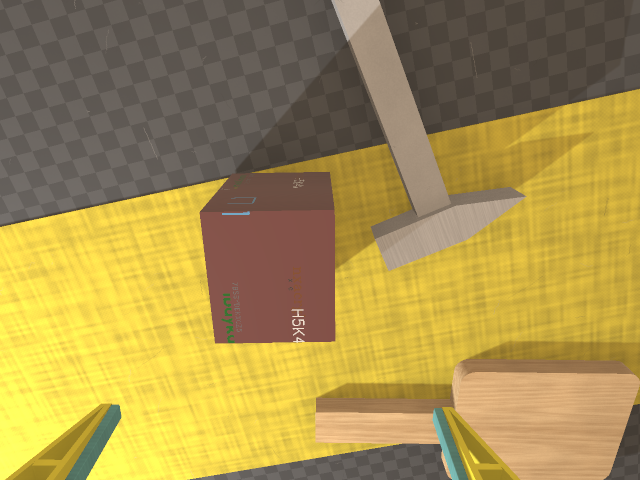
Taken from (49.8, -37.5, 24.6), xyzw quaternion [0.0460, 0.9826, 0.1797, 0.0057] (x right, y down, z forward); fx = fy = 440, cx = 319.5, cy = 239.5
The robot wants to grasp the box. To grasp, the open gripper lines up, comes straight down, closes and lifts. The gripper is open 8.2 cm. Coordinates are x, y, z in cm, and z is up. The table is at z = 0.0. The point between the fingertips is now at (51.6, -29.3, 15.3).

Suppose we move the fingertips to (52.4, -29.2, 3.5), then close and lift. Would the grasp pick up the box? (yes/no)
yes
